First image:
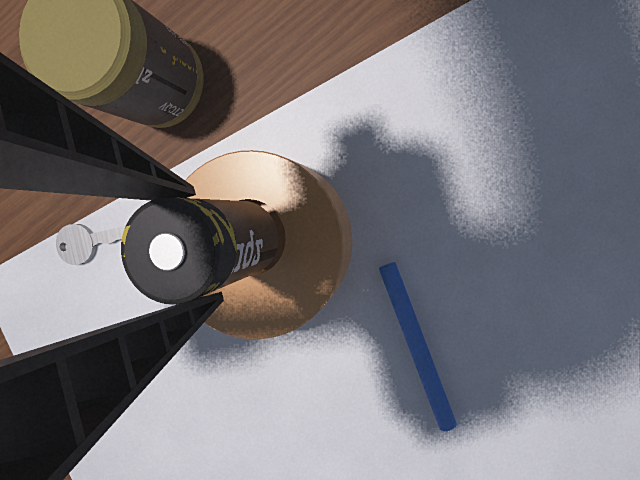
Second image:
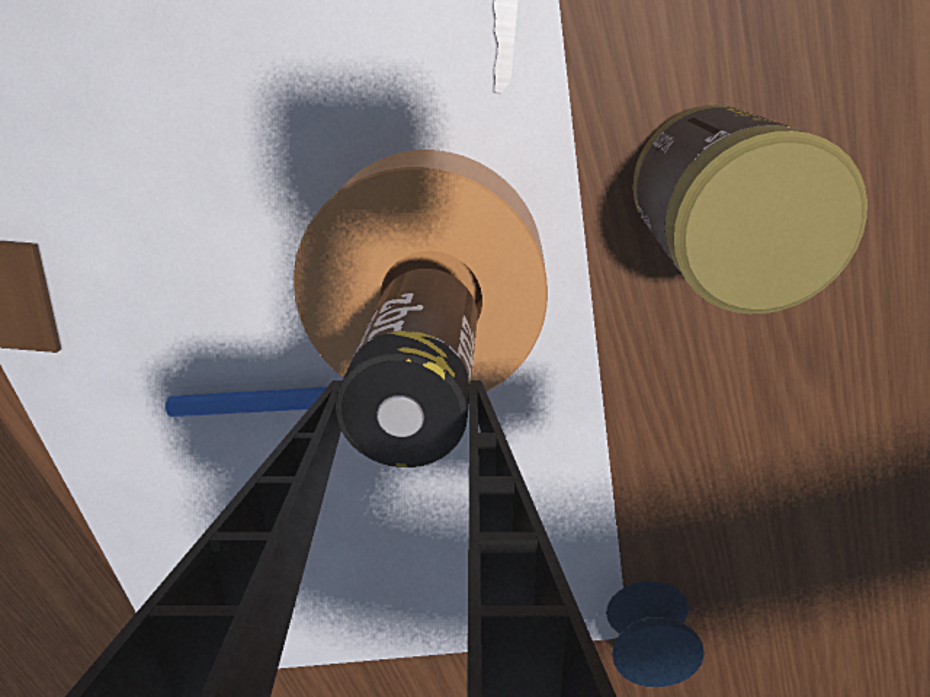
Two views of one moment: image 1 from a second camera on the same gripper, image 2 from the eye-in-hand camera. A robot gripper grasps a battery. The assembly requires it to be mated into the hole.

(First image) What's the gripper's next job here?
Move the battery 0.9 mm away from the camera. Then push it straight in.

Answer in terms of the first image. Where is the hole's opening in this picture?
(248, 237)

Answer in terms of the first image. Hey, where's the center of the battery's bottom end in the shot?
(242, 238)

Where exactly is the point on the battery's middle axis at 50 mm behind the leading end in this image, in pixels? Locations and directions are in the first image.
(168, 251)

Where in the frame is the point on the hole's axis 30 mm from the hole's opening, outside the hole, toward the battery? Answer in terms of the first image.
(214, 243)

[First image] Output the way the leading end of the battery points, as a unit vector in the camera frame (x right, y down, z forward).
[0.18, -0.07, 0.98]

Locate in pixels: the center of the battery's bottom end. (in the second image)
(428, 315)

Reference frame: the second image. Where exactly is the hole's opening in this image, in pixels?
(431, 300)

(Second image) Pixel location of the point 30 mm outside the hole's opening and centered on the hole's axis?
(418, 347)

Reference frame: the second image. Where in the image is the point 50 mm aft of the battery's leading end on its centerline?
(400, 414)

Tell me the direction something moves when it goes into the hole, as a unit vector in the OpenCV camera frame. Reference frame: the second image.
[0.05, -0.44, 0.90]

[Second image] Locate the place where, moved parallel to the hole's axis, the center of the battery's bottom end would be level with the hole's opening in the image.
(431, 303)

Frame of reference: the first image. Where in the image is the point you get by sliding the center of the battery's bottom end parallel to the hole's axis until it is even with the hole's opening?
(250, 236)
